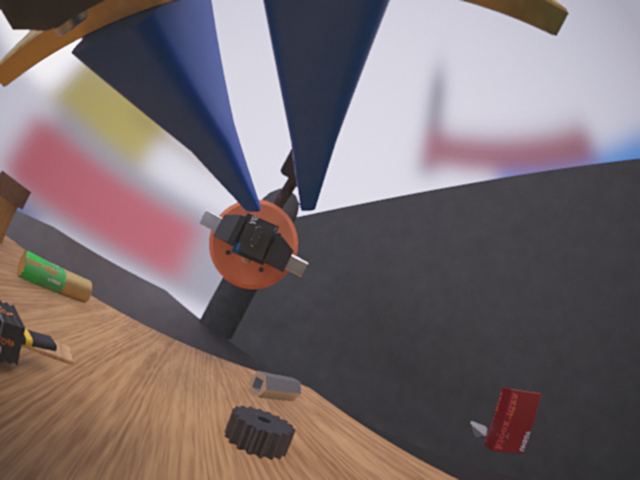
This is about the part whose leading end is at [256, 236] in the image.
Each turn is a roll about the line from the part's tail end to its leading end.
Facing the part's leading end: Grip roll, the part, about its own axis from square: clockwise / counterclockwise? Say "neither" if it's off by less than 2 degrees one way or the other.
counterclockwise
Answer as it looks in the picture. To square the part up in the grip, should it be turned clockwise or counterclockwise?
clockwise
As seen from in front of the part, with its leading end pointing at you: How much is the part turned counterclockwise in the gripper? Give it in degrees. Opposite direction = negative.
5
